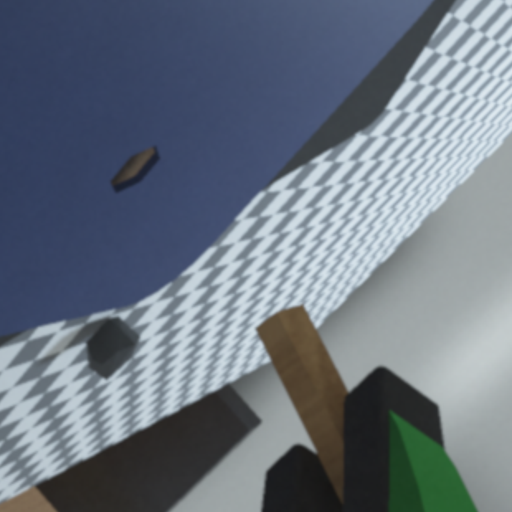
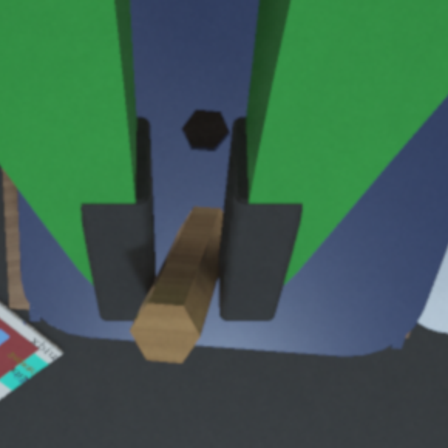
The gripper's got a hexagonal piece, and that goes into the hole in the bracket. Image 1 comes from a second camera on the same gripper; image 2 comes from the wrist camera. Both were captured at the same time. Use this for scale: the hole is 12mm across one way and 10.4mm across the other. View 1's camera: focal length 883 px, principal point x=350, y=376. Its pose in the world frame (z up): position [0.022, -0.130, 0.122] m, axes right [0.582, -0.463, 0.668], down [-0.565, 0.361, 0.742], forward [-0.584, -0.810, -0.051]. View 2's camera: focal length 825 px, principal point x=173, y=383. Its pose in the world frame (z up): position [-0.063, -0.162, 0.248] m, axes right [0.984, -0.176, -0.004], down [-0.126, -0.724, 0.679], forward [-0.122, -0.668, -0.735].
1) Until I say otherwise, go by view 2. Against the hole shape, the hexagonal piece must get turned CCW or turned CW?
CW
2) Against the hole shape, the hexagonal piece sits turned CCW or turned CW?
CCW
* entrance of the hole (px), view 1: x=135, y=169
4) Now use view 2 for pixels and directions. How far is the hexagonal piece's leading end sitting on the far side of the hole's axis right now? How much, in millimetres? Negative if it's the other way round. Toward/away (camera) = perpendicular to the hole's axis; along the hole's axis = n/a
4.4
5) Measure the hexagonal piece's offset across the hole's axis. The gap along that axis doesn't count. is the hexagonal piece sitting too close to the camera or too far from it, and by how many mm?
too far from the camera, 4.4 mm
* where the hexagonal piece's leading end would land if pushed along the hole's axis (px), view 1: x=147, y=171
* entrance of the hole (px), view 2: x=205, y=130
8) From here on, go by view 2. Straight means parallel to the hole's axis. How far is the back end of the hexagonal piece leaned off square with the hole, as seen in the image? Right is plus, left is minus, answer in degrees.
-8°
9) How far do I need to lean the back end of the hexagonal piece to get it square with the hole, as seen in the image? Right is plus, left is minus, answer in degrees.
8°
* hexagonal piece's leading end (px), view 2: x=206, y=229
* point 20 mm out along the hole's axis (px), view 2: x=208, y=171
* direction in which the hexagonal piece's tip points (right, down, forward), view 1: [-0.45, -0.87, 0.21]
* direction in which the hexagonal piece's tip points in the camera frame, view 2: [0.16, -0.46, 0.87]
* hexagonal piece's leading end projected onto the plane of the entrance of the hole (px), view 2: x=202, y=148
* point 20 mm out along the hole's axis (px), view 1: x=209, y=252
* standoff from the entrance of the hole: 36.9 mm
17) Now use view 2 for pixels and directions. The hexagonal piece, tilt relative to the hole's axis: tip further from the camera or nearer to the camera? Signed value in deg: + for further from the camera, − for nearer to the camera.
15
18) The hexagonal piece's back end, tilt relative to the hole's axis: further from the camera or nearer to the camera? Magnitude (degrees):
nearer, 15 degrees
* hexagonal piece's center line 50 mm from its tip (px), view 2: x=168, y=324
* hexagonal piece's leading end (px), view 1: x=280, y=319
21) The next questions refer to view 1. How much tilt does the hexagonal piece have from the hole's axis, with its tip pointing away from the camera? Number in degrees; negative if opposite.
9
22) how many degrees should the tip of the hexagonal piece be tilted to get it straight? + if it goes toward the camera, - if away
+9°
